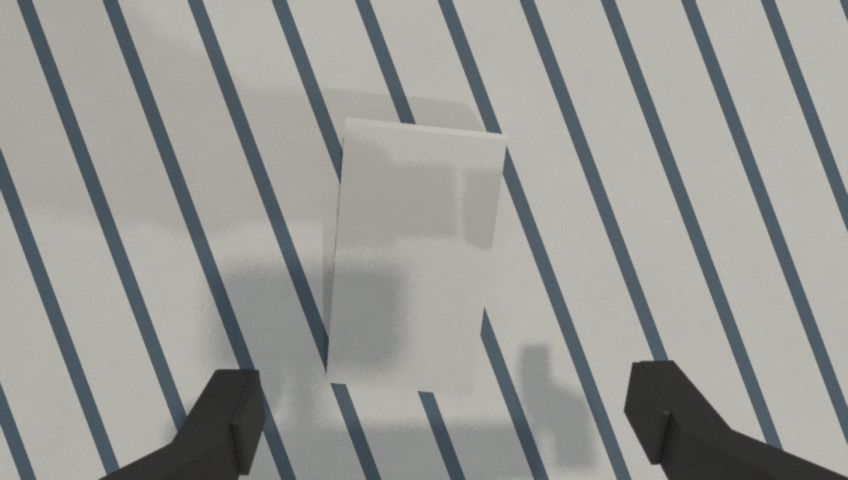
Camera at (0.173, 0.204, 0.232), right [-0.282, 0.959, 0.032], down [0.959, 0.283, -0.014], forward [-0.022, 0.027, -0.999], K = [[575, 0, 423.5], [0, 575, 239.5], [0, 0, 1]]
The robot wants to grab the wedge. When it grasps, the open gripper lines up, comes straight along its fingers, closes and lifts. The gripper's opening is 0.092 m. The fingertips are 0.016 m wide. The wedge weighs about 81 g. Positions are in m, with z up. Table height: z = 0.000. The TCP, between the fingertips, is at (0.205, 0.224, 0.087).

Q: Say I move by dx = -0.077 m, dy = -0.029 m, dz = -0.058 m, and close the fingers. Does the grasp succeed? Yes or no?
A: No

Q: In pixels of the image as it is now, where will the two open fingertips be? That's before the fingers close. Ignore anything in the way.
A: (286, 117) and (546, 115)

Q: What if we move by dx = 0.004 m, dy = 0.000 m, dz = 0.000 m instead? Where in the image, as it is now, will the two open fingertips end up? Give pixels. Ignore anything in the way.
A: (257, 411) and (622, 403)

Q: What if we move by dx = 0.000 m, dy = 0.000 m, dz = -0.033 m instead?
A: (289, 366) and (585, 360)

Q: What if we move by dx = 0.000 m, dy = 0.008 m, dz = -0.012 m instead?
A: (302, 390) and (637, 383)

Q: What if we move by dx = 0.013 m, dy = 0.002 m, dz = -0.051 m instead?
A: (295, 394) and (565, 388)
